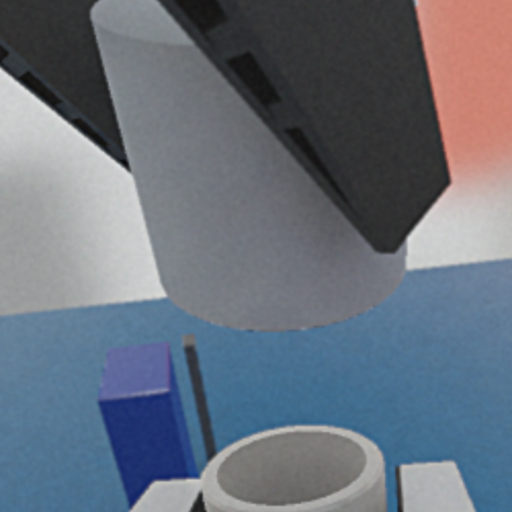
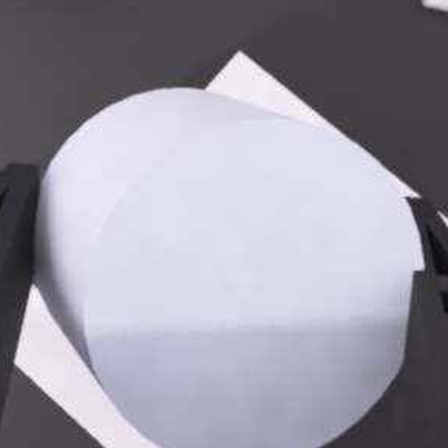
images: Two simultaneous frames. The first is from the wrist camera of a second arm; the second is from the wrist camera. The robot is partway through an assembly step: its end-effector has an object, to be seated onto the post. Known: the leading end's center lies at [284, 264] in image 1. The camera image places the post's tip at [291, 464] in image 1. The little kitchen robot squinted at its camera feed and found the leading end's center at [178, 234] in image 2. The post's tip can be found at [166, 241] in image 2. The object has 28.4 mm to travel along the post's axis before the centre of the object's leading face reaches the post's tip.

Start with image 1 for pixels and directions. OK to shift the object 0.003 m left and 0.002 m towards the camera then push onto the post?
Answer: Not yet. Swing the object's rear end 15° away from the camera, pivoting on its leading end. Then make that move, and slide it straight on.
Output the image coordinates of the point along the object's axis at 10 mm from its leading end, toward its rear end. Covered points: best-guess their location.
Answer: [275, 183]
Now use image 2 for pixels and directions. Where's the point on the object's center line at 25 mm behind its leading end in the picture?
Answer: [255, 291]
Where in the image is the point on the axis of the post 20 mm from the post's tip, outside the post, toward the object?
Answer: [172, 258]
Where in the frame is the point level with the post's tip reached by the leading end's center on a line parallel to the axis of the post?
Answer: [167, 214]
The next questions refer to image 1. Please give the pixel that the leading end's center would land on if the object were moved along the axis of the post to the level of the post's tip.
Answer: [311, 456]
